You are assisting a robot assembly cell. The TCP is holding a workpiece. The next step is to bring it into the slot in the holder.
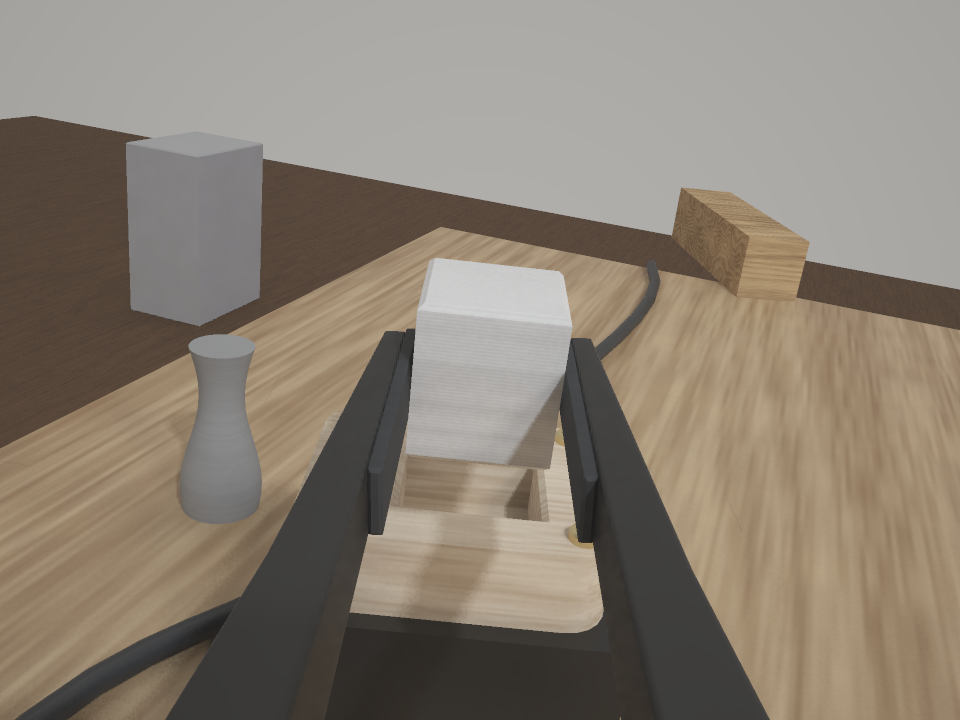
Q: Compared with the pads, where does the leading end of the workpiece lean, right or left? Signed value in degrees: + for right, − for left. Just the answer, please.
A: -4
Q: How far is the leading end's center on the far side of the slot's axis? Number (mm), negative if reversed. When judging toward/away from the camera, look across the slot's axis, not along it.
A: -23
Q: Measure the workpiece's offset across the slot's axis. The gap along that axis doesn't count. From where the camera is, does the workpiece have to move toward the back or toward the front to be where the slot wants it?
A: back
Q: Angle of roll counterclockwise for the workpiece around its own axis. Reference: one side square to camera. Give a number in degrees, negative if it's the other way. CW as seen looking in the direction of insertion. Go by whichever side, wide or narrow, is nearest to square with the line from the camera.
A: 2
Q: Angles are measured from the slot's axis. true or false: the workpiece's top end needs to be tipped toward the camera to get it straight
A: false
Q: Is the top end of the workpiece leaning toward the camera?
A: Yes
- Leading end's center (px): (479, 431)
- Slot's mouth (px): (471, 475)
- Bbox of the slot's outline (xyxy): [397, 437, 543, 518]
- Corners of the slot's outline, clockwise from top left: (409, 437), (536, 450), (543, 518), (397, 503)
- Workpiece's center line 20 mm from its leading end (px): (494, 305)
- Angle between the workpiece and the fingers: 87°
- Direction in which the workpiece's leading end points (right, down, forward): [-0.11, 0.91, 0.41]
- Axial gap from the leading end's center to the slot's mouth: 20 mm
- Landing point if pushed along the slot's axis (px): (464, 548)
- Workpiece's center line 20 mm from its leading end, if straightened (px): (494, 303)
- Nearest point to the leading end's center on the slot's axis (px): (484, 370)
